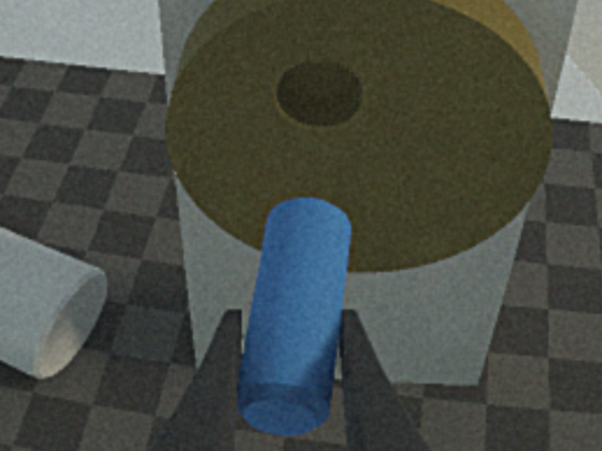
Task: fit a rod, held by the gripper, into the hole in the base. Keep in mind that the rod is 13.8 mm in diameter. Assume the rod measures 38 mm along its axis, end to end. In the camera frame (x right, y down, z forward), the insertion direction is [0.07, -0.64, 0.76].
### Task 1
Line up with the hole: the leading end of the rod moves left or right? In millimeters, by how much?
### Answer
Left, 0.1 mm
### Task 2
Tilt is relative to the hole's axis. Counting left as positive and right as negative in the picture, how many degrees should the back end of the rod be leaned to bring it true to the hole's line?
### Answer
-3°
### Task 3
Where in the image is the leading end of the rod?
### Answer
[310, 218]
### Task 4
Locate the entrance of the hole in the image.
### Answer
[319, 96]
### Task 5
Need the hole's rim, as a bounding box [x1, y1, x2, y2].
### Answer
[276, 62, 362, 128]
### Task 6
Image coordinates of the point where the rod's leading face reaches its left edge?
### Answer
[279, 214]
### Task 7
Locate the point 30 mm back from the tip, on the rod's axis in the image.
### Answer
[287, 371]
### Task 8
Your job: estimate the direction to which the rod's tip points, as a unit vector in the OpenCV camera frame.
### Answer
[0.12, -0.65, 0.75]
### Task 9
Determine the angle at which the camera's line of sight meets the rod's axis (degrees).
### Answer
49°
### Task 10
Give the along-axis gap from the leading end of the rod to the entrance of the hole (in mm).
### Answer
31.8 mm
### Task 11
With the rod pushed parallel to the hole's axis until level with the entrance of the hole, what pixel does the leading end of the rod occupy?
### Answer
[320, 93]
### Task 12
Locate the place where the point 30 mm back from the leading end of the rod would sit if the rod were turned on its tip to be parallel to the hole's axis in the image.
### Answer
[297, 370]
